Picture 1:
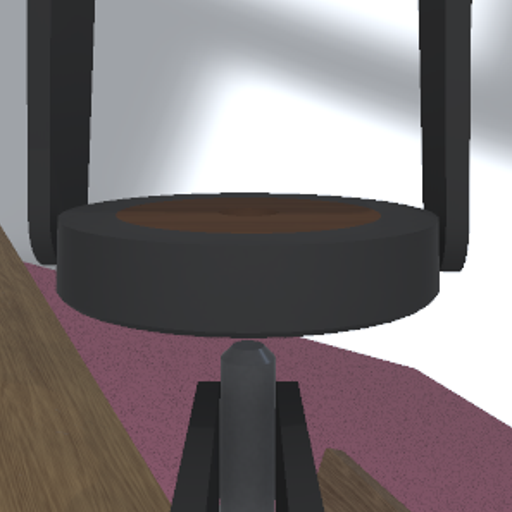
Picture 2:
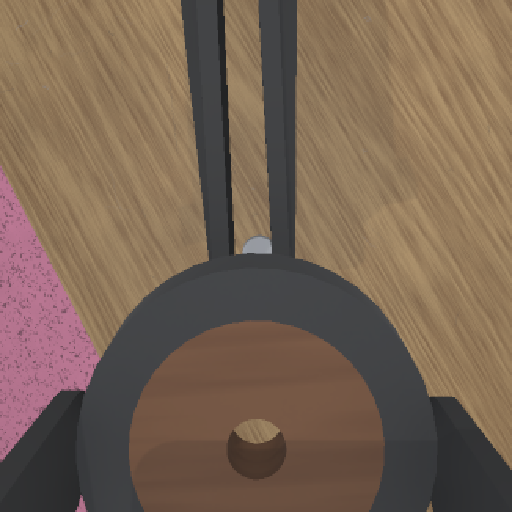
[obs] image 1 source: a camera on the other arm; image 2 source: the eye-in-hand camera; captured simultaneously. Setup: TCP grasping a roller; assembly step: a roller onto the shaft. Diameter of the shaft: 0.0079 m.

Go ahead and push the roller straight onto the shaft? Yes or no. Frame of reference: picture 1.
Yes. It's lined up and straight, so push it straight on.
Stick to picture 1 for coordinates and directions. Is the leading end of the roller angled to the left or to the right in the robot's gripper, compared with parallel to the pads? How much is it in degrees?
0°
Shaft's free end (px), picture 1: x=248, y=345
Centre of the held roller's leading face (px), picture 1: x=248, y=282
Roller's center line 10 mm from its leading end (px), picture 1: x=248, y=212
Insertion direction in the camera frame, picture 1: [0.00, 1.00, -0.07]
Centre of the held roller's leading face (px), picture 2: x=257, y=416
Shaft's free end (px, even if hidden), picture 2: x=257, y=391
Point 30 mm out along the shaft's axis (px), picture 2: x=255, y=495
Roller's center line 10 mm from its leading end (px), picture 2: x=256, y=449
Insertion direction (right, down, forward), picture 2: [0.00, 0.02, 1.00]
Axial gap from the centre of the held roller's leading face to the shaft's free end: 8.8 mm
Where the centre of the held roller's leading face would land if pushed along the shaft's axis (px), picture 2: x=257, y=391
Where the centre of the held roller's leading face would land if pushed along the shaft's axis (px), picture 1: x=248, y=345
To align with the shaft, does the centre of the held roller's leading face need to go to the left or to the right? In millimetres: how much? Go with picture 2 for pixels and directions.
0.0 mm
